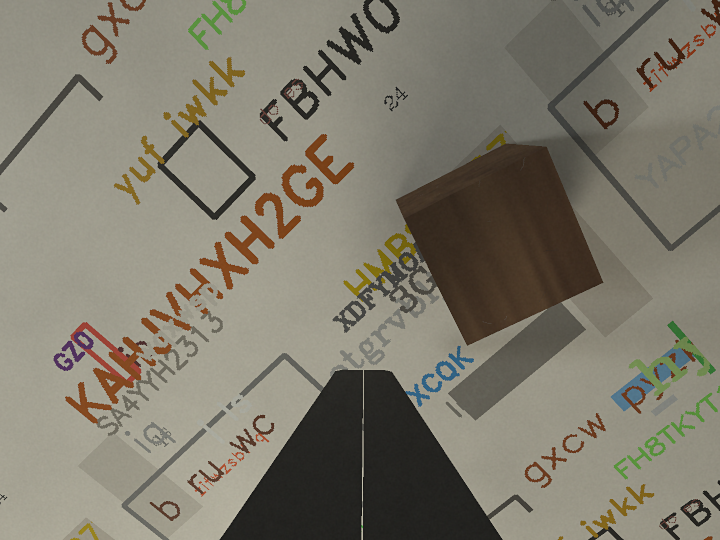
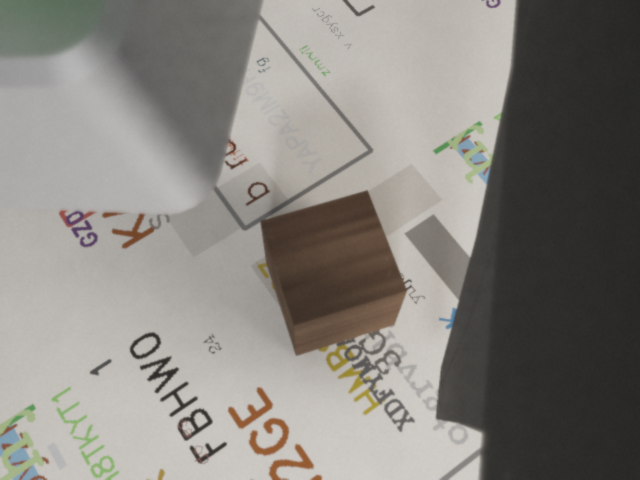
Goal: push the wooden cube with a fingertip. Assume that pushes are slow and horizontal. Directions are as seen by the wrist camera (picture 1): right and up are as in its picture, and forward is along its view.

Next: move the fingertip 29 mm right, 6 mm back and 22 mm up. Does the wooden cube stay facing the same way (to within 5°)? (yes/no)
no
